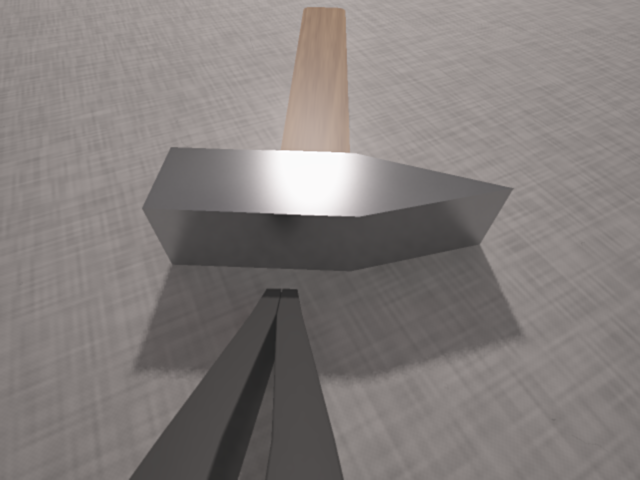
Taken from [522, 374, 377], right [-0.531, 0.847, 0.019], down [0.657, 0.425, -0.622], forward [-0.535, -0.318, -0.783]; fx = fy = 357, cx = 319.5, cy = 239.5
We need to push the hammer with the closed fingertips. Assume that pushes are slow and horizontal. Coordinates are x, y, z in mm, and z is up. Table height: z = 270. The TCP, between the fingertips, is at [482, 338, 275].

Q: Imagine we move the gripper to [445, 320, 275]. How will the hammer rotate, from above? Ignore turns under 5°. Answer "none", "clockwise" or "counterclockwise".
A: none
